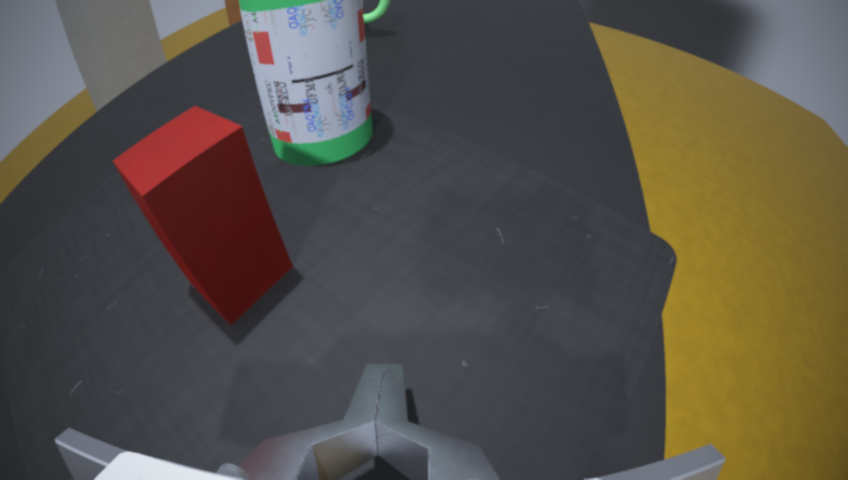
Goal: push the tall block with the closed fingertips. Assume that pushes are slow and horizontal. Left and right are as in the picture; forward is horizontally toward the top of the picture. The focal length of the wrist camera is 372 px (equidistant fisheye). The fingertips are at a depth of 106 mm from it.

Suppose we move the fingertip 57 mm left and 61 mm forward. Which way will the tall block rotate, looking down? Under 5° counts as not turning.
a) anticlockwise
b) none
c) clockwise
a
